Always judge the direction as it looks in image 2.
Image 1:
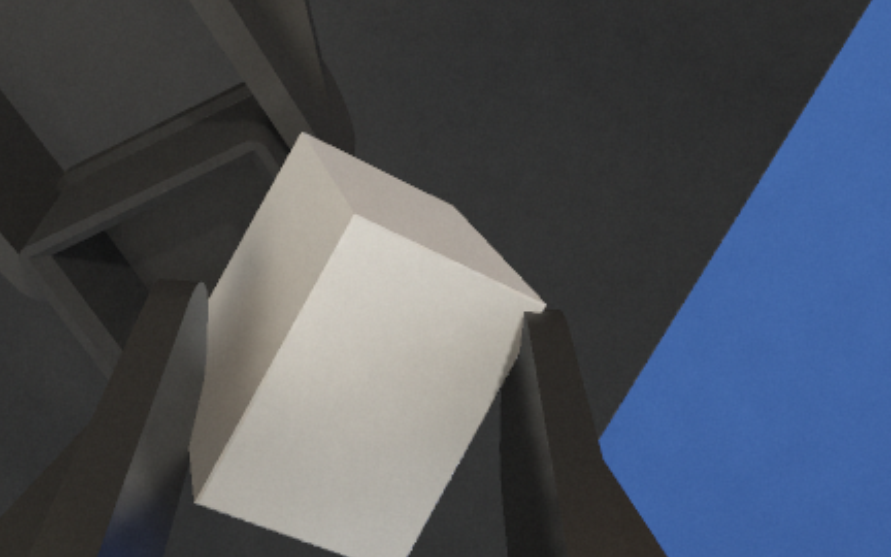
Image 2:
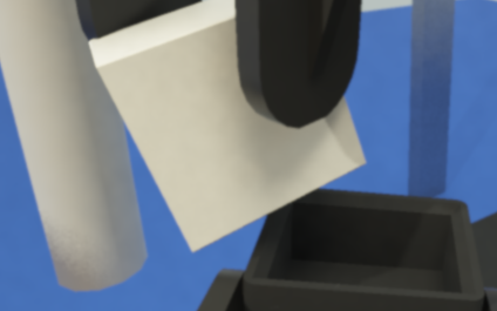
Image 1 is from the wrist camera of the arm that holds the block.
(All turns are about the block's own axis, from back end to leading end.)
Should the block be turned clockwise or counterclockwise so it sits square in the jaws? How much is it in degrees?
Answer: 25° counterclockwise
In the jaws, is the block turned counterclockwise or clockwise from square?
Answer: Clockwise
